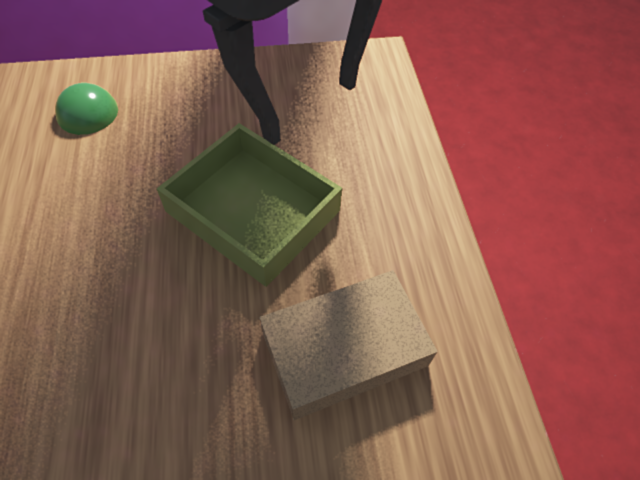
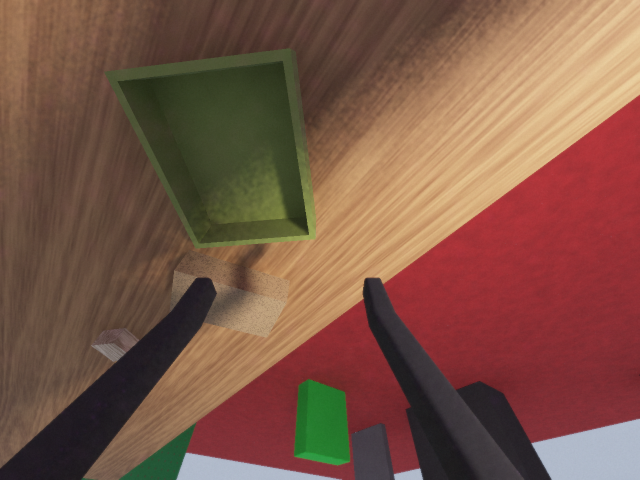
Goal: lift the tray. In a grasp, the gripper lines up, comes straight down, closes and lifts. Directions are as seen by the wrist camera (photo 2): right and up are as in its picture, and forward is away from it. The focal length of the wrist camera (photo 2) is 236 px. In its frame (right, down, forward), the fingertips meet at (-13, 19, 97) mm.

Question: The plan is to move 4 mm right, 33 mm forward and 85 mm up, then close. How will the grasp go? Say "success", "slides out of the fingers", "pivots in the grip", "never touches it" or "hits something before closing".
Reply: success

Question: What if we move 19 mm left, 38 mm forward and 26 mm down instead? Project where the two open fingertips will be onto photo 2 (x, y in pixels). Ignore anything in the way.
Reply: (210, 318) and (317, 318)

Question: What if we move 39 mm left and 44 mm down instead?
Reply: (118, 394) and (267, 394)

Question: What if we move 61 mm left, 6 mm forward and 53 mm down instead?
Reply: (81, 405) and (220, 405)

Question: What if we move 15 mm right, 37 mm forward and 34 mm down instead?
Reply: (269, 333) and (377, 333)

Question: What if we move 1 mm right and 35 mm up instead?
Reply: (216, 201) and (365, 201)

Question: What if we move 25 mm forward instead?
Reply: (236, 277) and (354, 277)

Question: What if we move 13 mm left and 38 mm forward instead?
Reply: (221, 273) and (328, 273)

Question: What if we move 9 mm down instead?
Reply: (214, 308) and (363, 308)
